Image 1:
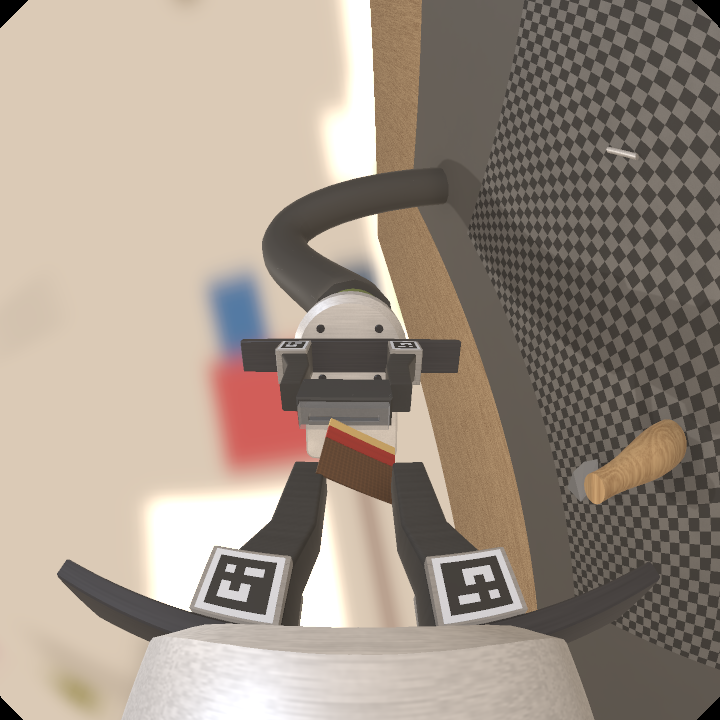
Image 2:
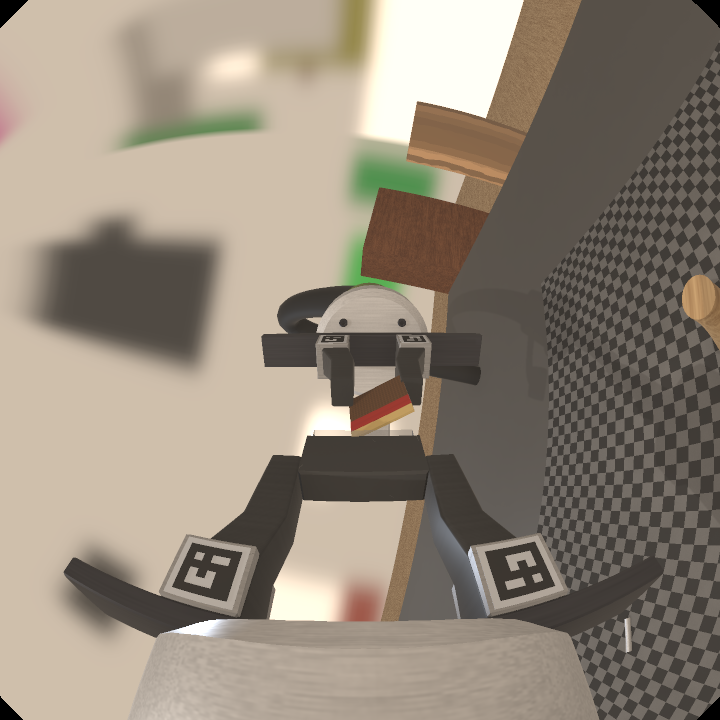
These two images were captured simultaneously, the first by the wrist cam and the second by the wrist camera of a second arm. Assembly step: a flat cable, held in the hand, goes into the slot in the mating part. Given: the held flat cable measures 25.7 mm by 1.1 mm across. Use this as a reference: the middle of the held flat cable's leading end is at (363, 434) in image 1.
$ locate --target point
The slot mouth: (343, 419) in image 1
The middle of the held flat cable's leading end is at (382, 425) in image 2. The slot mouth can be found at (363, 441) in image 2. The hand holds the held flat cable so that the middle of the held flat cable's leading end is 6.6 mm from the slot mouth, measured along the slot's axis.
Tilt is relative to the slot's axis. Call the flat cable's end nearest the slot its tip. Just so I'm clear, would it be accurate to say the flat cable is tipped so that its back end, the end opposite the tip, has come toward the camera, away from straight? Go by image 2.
Yes
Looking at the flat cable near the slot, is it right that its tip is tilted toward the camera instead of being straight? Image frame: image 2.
No
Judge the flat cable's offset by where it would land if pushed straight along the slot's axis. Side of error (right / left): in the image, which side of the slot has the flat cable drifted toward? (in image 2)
Right
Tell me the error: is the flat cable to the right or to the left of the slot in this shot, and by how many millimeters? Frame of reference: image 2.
To the right, 7.3 millimeters
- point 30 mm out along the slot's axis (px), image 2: (363, 400)
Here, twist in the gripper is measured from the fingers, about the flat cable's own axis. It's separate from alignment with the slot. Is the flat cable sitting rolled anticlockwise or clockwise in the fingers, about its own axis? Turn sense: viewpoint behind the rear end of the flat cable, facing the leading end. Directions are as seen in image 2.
clockwise
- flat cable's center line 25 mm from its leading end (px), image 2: (374, 389)
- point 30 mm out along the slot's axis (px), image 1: (338, 472)
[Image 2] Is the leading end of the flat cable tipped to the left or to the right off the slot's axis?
right
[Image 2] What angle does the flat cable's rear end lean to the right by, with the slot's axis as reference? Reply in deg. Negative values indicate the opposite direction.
-5
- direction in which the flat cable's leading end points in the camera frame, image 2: [0.08, 0.46, -0.88]
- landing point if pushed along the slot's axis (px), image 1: (362, 424)
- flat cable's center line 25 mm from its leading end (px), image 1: (356, 488)
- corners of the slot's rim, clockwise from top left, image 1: (308, 416), (379, 417), (378, 421), (308, 420)
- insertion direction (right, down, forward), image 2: [-0.01, 0.36, -0.93]
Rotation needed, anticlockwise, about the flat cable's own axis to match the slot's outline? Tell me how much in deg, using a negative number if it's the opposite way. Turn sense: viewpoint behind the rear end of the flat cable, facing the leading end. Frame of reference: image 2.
28
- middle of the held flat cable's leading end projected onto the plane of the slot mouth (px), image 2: (383, 435)
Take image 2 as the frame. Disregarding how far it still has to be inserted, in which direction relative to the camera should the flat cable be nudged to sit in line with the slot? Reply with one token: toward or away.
away
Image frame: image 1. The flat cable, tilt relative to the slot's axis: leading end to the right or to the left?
right
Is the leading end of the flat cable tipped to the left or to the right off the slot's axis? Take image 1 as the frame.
right
